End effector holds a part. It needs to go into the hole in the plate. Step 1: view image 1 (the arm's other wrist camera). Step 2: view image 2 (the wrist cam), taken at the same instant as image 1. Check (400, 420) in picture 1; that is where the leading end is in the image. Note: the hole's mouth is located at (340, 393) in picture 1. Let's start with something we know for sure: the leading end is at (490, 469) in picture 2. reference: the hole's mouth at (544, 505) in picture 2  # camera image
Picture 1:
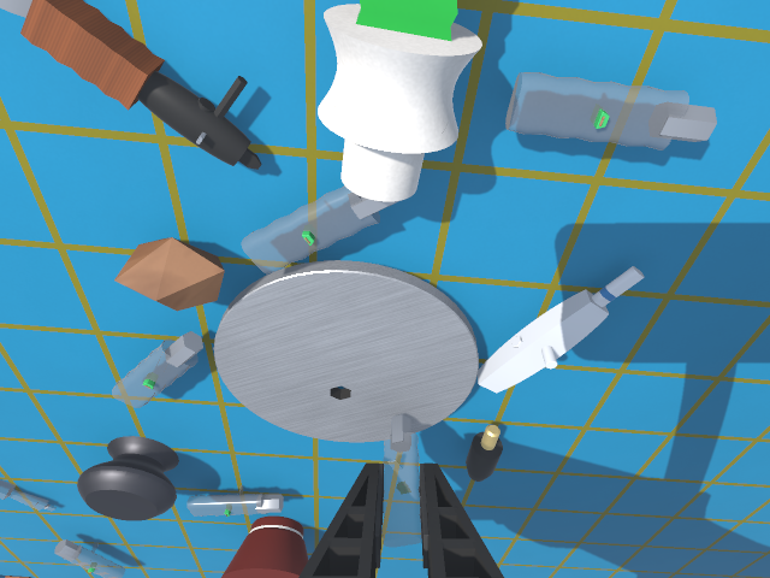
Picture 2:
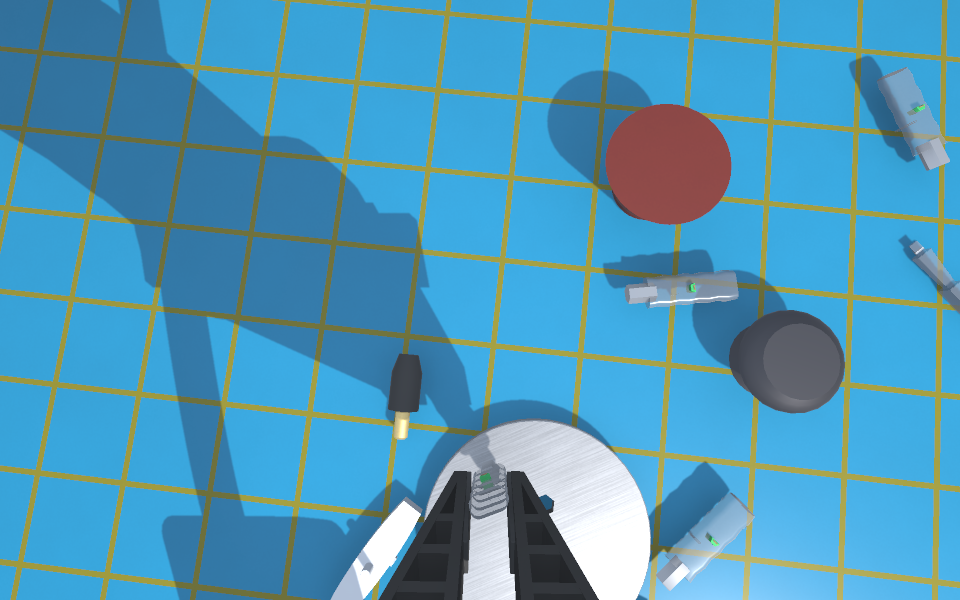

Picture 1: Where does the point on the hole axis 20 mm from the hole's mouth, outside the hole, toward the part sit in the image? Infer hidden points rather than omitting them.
(334, 445)
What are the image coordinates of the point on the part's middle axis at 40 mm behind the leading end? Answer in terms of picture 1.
(402, 537)
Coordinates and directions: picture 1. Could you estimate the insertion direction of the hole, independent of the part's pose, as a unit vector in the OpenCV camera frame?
[0.01, -0.66, 0.75]
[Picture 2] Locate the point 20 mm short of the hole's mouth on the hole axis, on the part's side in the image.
(551, 524)
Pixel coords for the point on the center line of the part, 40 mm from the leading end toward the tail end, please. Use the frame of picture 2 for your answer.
(488, 504)
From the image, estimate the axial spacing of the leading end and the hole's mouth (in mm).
1.8 mm
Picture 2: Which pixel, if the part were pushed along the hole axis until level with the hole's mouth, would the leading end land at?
(489, 468)
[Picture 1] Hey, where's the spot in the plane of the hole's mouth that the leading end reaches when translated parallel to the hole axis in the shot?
(400, 415)
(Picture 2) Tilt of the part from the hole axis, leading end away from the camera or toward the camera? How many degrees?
0 degrees
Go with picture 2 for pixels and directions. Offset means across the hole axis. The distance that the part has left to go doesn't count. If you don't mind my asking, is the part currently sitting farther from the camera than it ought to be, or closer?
closer
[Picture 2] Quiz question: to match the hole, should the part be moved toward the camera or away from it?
Away from it
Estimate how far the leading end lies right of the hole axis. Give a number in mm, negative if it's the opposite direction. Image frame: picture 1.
21.4
